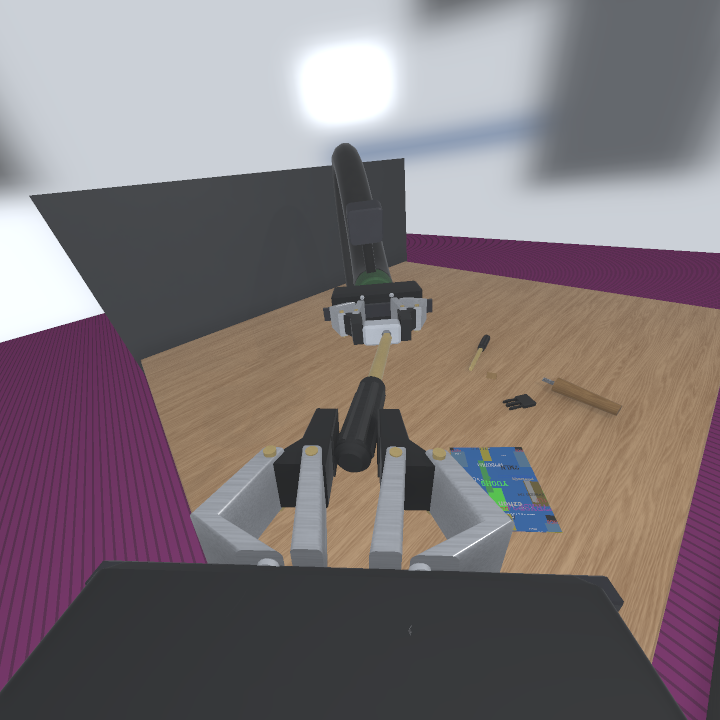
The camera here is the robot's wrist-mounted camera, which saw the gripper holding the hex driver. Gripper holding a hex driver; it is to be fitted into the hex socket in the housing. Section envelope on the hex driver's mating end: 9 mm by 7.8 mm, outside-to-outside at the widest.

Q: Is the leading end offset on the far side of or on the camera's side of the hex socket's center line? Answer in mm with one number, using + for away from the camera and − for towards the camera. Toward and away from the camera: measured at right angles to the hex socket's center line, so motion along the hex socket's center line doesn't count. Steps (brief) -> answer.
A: Leading end at [386, 337], hex socket at [386, 334]
Gap along the axis ≈ 20.1 mm
Pushed straight in, it lands at [385, 328]
Its miss has a component of 6.0 px towards the camera
Scale that way ≈ 0.99 px/mm
Offset = 6.0 / 0.99 = 6.1 mm
Final answer: -6.1
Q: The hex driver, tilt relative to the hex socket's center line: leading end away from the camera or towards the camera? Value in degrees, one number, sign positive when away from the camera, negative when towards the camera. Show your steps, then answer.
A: Leading end at [386, 337]
50 mm back along its center line: [379, 361]
If it were straight, that would be at [390, 365]
The difference has a component of 5.2 px towards the camera
At about 1.23 px/mm, that's 5.2 / 1.23 = 4.2 mm
Its rear end leans asin(4.2 / 50) = 5° that way, so its leading end points away from the camera
Final answer: 5
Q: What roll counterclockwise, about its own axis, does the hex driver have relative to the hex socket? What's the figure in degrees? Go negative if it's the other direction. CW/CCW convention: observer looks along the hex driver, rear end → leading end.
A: -4
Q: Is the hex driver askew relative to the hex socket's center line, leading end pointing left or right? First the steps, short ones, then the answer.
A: Leading end at [386, 337]
50 mm back along its center line: [379, 361]
If it were straight, that would be at [390, 365]
The difference has a component of 10.0 px left
At about 1.42 px/mm, that's 10.0 / 1.42 = 7.0 mm
Its rear end leans asin(7.0 / 50) = 8° that way, so its leading end points right
Final answer: Right
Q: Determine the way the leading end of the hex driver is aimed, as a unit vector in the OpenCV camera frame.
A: [0.18, -0.41, 0.89]
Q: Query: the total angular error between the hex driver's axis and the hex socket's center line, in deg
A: 9
